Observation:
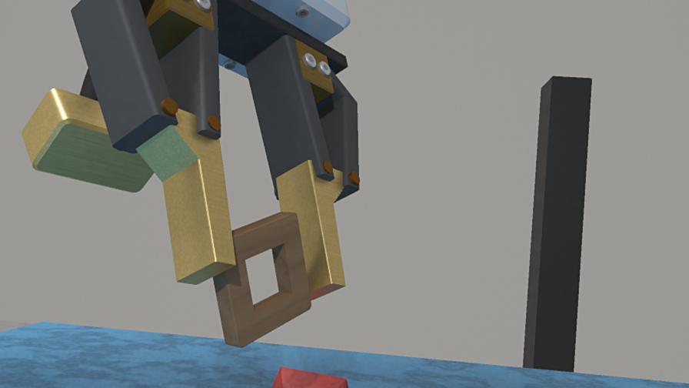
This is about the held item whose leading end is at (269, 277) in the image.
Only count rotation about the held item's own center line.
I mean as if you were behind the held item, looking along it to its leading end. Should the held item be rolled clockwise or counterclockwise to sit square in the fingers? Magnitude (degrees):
counterclockwise, 26.7°
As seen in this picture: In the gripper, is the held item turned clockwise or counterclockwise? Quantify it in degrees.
counterclockwise, 26.7°
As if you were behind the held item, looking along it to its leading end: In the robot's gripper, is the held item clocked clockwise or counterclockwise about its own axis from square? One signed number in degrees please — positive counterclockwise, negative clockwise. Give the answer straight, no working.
-26.7
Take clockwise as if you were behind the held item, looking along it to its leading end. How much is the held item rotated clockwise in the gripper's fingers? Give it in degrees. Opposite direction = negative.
26.7
